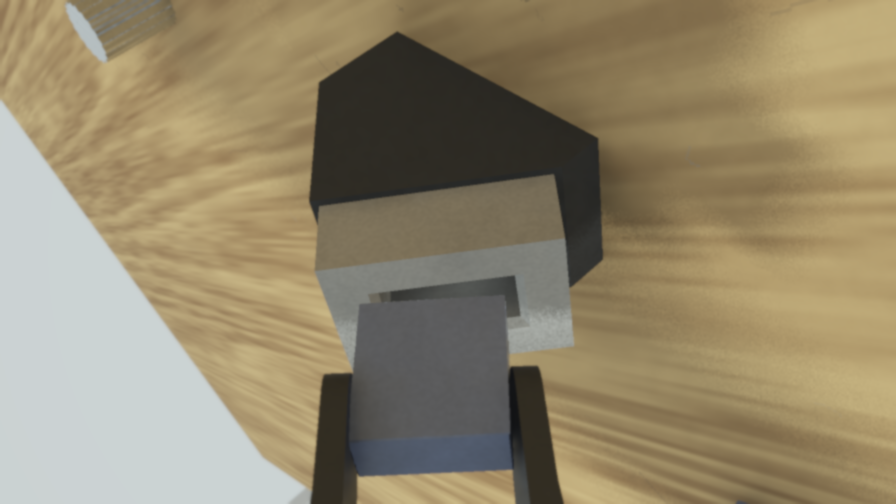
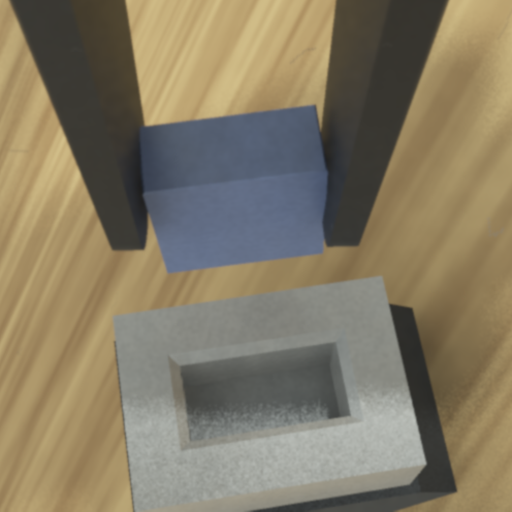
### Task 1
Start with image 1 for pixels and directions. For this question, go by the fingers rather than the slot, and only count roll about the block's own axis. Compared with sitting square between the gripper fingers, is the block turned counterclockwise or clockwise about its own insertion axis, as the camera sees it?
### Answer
Counterclockwise
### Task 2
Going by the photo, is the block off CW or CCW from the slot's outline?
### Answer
It's off 2.4° CW.
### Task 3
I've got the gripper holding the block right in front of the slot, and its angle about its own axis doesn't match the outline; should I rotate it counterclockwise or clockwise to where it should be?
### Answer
Rotate it 2.4° counterclockwise.
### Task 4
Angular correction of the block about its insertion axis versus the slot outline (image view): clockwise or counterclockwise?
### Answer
counterclockwise
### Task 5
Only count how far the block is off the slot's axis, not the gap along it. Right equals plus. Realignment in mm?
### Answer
2.4 mm
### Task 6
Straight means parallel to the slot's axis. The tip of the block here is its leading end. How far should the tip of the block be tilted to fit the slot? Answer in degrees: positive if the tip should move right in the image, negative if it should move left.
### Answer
-2.9°
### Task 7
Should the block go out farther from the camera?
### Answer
Yes
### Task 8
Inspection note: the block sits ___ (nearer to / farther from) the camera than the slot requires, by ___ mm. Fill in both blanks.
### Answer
Nearer to, 16.1 mm
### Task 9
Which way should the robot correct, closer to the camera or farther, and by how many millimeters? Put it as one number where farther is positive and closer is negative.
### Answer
+16.1 mm
